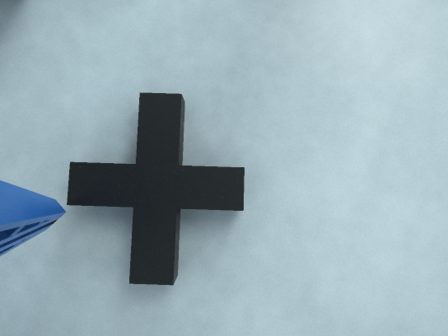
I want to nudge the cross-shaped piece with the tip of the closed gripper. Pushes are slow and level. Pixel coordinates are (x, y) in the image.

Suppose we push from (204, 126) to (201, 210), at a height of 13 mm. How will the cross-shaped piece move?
It slides, and turns clockwise by about 35° (seen from above).
